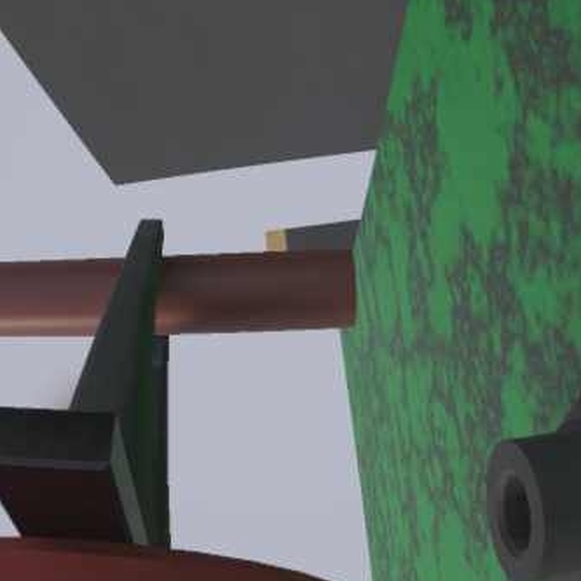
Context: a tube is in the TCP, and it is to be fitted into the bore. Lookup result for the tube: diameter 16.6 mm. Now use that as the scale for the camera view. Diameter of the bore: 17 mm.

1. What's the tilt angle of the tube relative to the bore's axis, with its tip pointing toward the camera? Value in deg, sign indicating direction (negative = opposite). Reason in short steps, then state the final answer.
If it were straight, the tube would be seen about 80° from end-on
It's seen about 84° from end-on
Its rear end leans 84 - 80 = 4° away from the camera, so its tip points toward the camera
Final answer: +4

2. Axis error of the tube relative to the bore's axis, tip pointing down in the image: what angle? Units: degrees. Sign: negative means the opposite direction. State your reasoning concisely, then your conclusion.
Tip at [351, 288]
50 mm back along its center line: [114, 296]
If it were straight, that would be at [111, 303]
The difference has a component of 8.5 px up in the image
At about 4.69 px/mm, that's 8.5 / 4.69 = 1.8 mm
Its rear end leans asin(1.8 / 50) = 2° that way, so its tip points down in the image
Final answer: +2
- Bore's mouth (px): [512, 513]
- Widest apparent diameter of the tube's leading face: 80 px
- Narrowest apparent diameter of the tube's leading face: 9 px
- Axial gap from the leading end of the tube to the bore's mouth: 30.8 mm
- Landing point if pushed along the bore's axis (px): [489, 277]
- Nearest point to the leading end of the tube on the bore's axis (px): [371, 535]
